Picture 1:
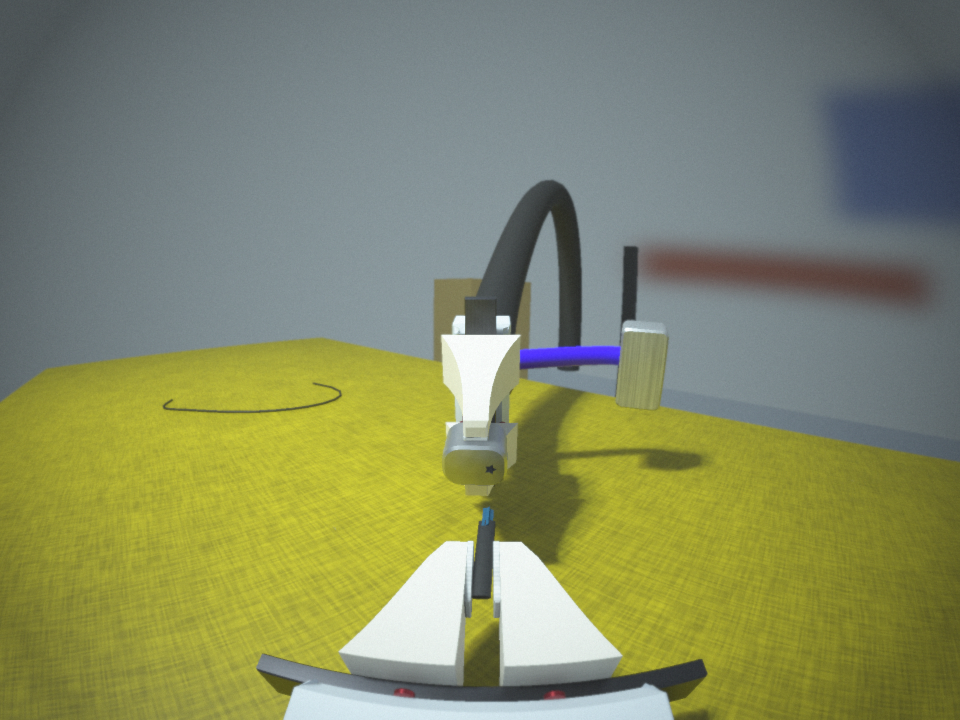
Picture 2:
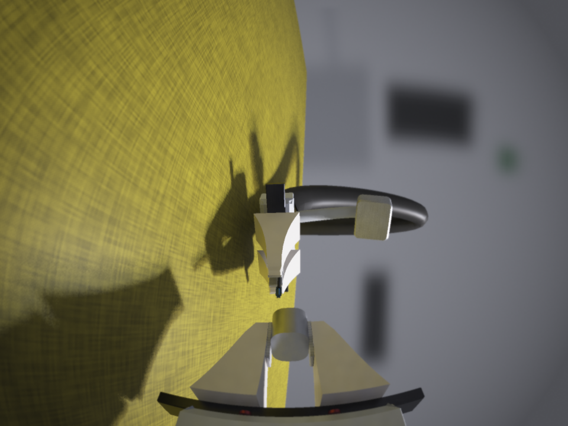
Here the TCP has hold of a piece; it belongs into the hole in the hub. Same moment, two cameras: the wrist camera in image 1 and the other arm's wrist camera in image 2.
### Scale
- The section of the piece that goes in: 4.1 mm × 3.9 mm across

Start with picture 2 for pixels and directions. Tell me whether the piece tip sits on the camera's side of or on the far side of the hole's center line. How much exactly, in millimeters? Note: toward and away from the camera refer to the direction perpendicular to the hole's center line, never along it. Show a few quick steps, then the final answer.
Picture 2: tip at [278, 296], hole at [288, 314]
Picture 1: tip at [488, 510], hole at [490, 469]
Let g be the gap along the axis, d the offset away from picture 2's camera, and s the offset to the right in picture 2
s ≈ -6.4 mm
In picture 2 it looks 12.3 mm out along the axis: 0.7 g - 0.71 d - 0.02 s = 12.3
In picture 1 it looks -0.3 mm across the axis (right is positive): -1.0 d - 0.08 s = -0.3
Solving: g = 18.2 mm, d = 0.8 mm
Answer: Far side, 0.8 mm
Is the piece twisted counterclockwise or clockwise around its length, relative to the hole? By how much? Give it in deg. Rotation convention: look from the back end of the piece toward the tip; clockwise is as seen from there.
Can't tell exactly from this view: probably between 20° clockwise and 9° counterclockwise. I'd look again from closer, or from another side.
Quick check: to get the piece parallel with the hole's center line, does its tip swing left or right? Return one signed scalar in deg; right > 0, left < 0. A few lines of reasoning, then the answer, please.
Tip at [278, 296]
20 mm back along its center line: [279, 279]
If it were straight, that would be at [279, 278]
The difference has a component of 0.0 px left
At about 1.38 px/mm, that's 0.0 / 1.38 = 0.0 mm
Its back end leans asin(0.0 / 20) = 0° that way
Answer: 0
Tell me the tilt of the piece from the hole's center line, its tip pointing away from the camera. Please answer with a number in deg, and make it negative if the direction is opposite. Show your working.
Tip at [278, 296]
20 mm back along its center line: [279, 279]
If it were straight, that would be at [279, 278]
The difference has a component of 0.6 px away from the camera
At about 1.1 px/mm, that's 0.6 / 1.1 = 0.5 mm
Its back end leans asin(0.5 / 20) = 1° that way, so its tip points towards the camera
Answer: -1
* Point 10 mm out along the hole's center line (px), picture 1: [489, 484]
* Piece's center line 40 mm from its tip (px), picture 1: [480, 594]
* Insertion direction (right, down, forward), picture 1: [0.04, -0.34, 0.94]
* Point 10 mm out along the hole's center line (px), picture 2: [288, 303]
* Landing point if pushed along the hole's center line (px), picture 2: [277, 315]
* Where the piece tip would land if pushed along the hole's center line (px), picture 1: [489, 481]
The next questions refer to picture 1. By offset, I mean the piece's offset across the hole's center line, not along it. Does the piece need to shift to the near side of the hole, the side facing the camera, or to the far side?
near
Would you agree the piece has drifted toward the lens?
No
